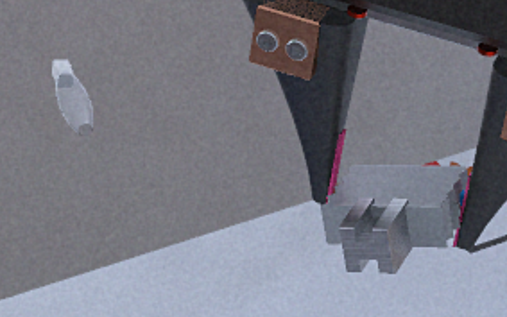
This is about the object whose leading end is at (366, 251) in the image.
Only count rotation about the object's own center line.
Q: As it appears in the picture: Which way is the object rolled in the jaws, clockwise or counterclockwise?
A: Counterclockwise

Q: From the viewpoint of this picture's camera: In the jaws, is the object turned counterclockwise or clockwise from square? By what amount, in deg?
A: Counterclockwise, 18.6°
